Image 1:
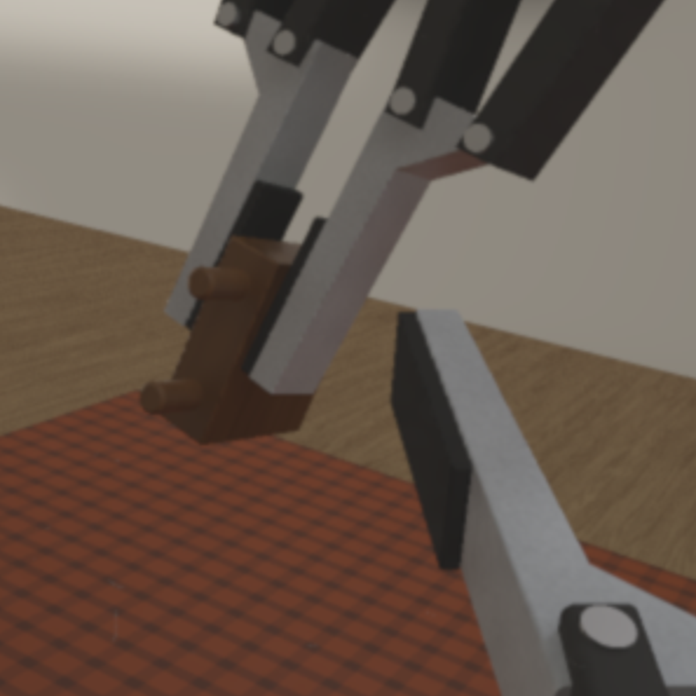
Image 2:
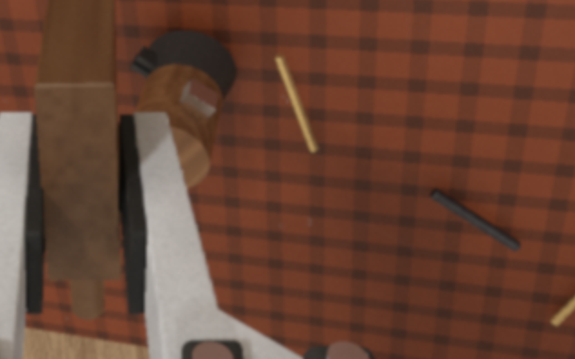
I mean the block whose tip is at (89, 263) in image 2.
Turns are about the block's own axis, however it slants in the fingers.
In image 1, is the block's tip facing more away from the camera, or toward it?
Toward
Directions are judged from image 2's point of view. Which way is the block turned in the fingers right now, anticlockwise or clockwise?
Clockwise
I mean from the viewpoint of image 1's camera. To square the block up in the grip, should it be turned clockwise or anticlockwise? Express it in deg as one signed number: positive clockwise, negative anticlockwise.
2
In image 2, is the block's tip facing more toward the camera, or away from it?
Away
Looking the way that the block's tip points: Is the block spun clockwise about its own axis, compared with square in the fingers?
Yes
